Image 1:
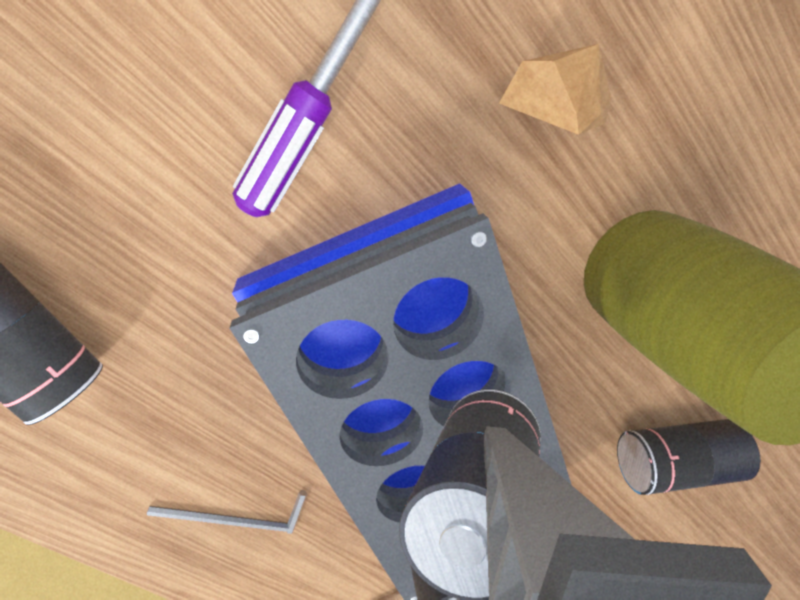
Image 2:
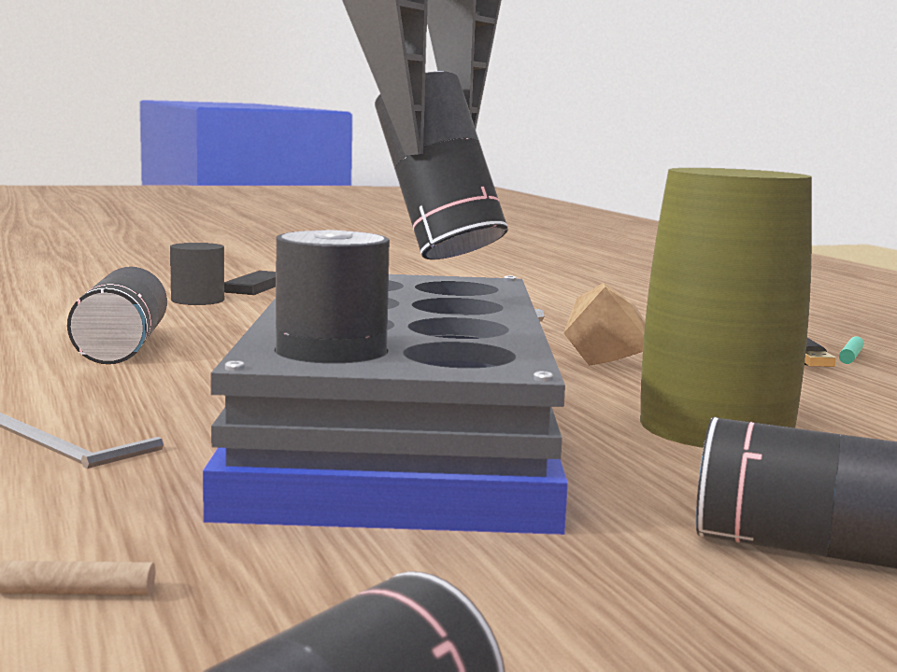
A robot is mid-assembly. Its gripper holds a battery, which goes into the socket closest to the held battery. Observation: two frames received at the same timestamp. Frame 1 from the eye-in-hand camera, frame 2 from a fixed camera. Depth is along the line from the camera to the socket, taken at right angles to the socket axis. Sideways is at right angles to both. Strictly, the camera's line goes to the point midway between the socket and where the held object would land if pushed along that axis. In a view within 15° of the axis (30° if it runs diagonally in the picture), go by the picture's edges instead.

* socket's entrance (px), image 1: [470, 397]
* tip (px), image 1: [493, 432]
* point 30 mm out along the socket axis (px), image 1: [494, 448]
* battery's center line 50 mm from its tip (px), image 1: [470, 516]
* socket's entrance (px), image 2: [457, 306]
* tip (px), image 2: [465, 243]
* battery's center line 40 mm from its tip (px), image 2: [433, 143]
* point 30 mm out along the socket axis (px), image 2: [460, 224]
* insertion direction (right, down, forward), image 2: [-0.04, 0.98, 0.21]
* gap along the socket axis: 23 mm
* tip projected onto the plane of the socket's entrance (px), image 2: [463, 306]
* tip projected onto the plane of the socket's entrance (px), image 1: [474, 394]
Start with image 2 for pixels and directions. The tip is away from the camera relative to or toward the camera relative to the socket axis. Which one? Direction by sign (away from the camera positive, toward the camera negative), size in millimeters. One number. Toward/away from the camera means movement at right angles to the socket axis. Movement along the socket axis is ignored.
0
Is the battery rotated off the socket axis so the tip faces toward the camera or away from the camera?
toward
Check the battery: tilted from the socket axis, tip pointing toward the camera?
yes
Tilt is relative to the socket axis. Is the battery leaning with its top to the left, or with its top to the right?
Top to the left
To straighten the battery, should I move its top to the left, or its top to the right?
Top to the right
